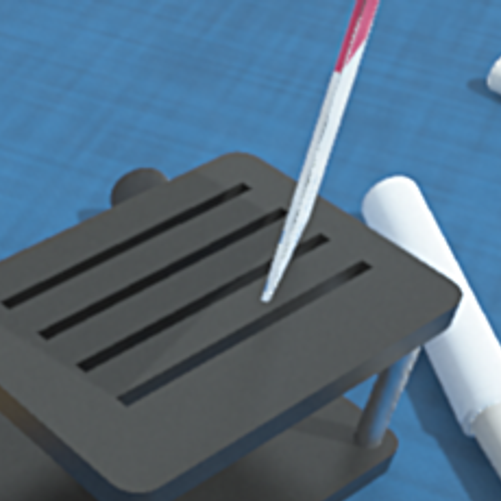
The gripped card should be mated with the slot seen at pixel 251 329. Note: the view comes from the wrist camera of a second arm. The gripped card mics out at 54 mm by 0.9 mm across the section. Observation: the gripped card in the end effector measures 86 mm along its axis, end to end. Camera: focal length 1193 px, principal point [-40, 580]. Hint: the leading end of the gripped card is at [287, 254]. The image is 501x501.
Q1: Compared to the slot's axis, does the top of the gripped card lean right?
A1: yes
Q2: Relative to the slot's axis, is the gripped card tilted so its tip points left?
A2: yes
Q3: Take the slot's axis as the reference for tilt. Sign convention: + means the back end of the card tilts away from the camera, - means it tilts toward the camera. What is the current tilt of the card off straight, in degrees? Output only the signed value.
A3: +21
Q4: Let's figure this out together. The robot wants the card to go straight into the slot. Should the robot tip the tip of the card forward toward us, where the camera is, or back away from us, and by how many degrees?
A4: Back away from us, 21 degrees.
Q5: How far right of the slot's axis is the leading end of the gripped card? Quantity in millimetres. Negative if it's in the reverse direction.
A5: 2.3
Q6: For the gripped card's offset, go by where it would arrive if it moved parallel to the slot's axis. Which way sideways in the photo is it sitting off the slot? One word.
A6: right
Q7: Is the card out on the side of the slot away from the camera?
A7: Yes
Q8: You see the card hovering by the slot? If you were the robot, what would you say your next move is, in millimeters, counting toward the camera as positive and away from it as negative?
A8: +3.8 mm
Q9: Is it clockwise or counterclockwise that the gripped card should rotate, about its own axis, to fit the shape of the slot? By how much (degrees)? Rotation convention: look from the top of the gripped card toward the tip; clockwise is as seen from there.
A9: clockwise, 30 deg
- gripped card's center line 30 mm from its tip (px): [356, 41]
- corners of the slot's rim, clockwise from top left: [115, 398], [362, 259], [373, 267], [126, 407]
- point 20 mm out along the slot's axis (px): [280, 220]
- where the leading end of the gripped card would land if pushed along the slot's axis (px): [269, 317]
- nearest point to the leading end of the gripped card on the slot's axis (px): [268, 265]
